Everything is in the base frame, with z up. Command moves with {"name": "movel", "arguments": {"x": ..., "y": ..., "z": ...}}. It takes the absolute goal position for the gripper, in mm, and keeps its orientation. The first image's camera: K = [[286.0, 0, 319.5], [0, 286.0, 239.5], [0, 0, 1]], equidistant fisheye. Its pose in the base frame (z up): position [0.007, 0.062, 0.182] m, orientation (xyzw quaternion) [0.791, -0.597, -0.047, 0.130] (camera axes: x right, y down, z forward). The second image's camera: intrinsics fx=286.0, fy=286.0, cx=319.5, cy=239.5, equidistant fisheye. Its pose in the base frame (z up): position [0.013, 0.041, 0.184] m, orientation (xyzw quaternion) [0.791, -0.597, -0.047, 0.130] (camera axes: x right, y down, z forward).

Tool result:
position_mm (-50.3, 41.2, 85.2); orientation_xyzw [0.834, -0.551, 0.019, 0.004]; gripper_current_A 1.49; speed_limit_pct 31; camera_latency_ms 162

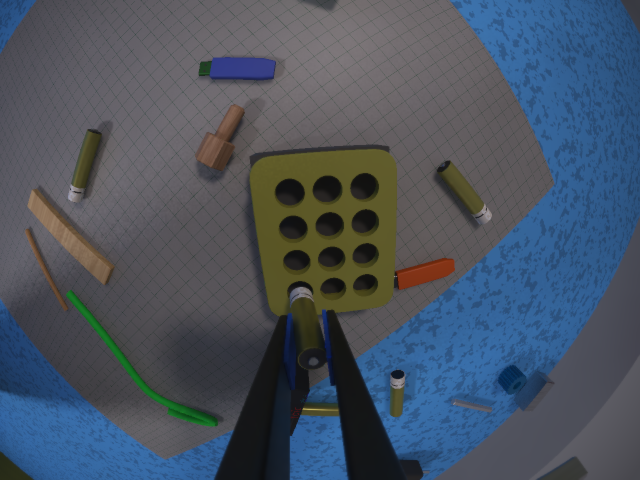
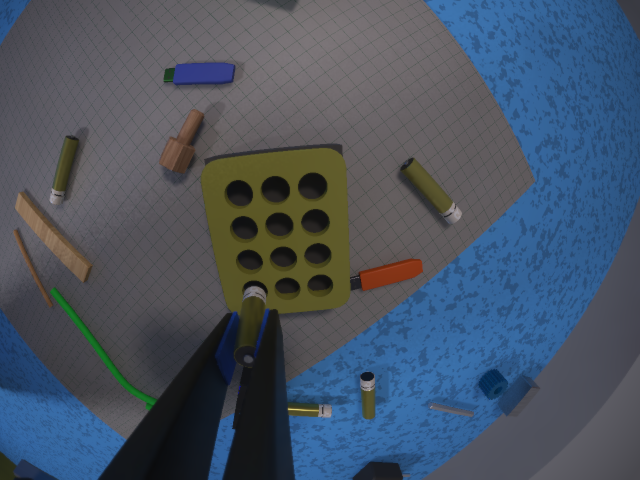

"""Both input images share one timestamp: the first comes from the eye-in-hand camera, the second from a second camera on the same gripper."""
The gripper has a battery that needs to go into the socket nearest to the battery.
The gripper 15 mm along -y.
{"name": "movel", "arguments": {"x": -50.3, "y": 26.2, "z": 85.2}}
